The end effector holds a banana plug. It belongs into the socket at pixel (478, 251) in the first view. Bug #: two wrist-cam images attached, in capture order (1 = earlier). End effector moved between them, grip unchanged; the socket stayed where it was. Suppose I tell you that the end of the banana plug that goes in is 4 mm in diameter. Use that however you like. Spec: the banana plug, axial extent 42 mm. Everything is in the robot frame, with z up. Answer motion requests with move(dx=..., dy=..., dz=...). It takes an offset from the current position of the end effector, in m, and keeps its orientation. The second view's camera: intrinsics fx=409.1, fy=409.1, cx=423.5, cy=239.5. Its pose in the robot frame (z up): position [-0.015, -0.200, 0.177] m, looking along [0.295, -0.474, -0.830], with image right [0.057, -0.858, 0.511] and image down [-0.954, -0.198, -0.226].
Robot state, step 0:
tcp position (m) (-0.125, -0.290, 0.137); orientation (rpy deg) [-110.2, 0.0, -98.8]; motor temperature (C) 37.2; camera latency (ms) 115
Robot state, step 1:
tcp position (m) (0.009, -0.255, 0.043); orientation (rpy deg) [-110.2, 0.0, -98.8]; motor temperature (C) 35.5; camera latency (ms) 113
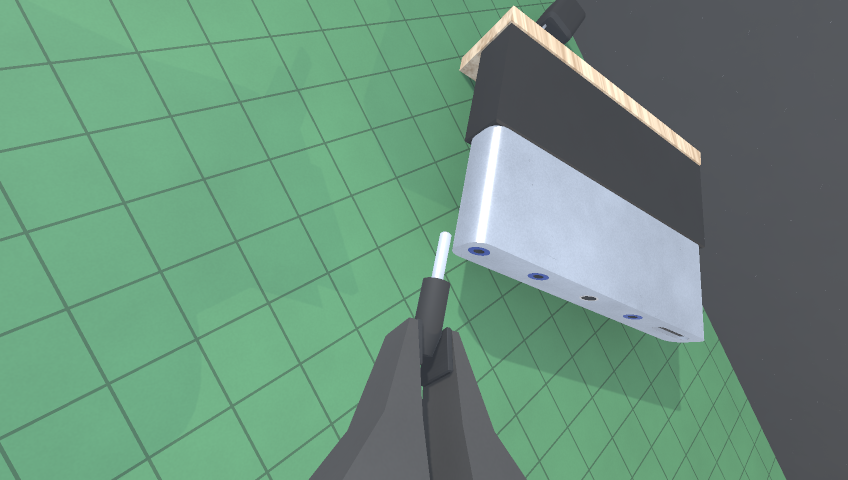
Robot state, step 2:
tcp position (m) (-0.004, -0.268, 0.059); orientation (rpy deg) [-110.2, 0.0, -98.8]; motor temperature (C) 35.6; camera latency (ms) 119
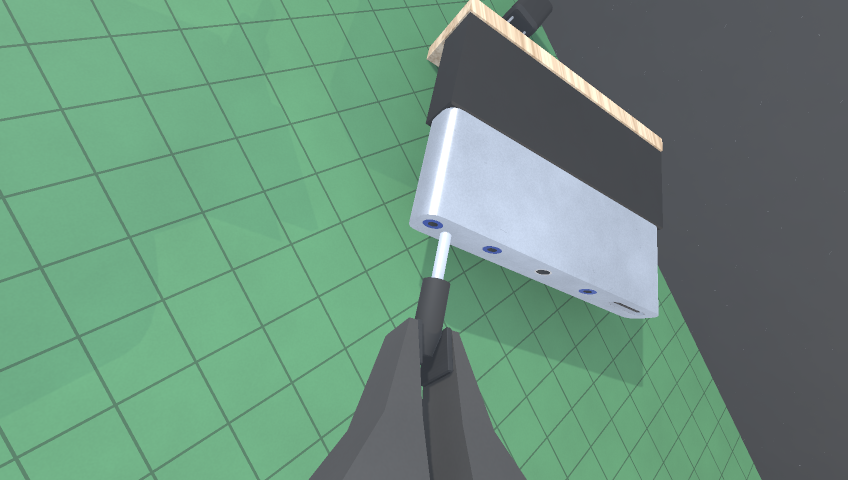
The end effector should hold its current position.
move(dx=0.000, dy=0.000, dz=0.000)
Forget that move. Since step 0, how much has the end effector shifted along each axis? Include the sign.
(0.121, 0.022, -0.078)
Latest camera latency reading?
119 ms
